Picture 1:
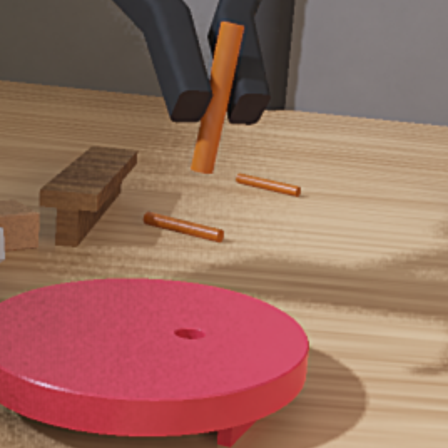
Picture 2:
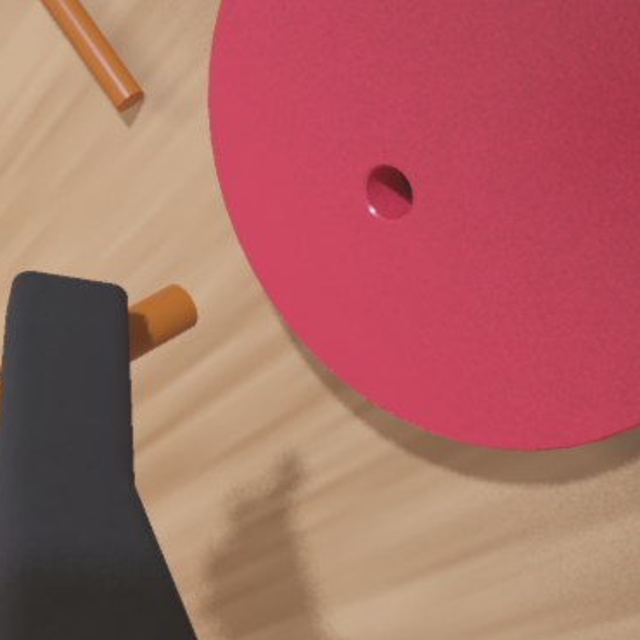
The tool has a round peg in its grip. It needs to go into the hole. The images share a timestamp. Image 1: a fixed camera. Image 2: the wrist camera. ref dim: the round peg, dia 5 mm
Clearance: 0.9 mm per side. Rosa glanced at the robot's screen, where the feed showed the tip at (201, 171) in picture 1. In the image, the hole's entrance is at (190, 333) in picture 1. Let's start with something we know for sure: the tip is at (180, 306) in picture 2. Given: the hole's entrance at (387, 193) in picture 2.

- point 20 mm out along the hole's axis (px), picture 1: (197, 248)
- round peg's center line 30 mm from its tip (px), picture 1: (230, 36)
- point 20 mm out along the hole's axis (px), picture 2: (279, 245)
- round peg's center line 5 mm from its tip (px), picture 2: (144, 326)
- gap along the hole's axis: 37.2 mm
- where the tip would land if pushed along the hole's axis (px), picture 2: (396, 201)
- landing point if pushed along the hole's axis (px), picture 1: (188, 330)
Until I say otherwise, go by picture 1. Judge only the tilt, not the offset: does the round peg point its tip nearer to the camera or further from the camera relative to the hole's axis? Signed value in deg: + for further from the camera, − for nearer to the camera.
-1
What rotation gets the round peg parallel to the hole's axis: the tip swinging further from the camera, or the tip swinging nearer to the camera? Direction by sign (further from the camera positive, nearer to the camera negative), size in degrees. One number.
1
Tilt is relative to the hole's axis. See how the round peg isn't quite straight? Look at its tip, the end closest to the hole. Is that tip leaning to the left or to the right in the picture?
Left
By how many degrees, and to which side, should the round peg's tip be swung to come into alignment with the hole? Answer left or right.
7 degrees, right
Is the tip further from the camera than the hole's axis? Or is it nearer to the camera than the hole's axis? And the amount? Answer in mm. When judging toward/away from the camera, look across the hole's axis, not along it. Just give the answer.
further, 1.5 mm
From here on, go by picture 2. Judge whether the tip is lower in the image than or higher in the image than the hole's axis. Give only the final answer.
lower
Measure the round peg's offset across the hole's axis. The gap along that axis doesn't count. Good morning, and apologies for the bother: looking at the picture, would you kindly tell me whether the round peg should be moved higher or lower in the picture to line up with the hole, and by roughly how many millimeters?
Higher, by 1.3 mm
